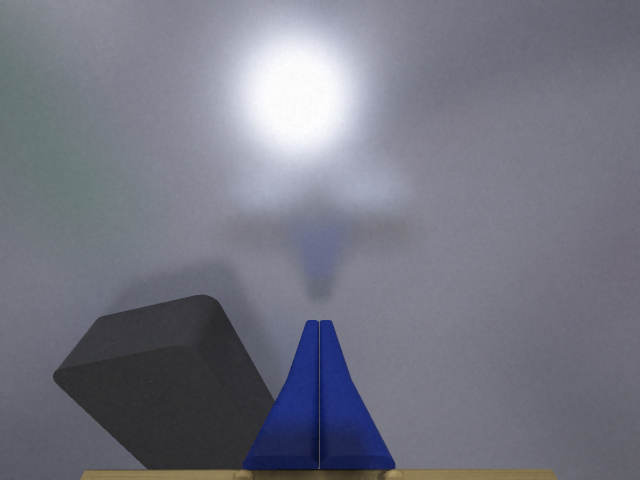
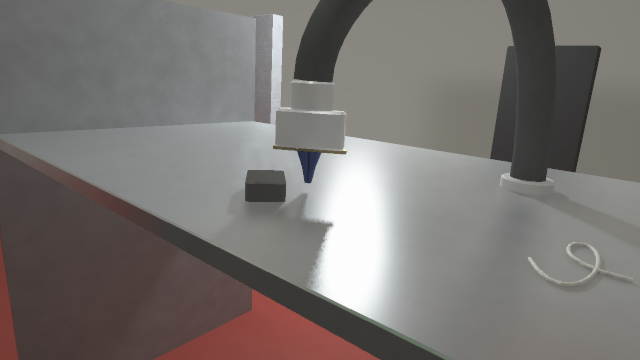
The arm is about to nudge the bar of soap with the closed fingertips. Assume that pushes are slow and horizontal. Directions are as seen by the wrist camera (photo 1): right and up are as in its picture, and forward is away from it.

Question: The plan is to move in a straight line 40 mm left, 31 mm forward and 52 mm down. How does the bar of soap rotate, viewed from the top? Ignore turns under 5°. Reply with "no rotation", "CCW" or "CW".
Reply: CW

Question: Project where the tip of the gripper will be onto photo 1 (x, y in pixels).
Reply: (237, 421)
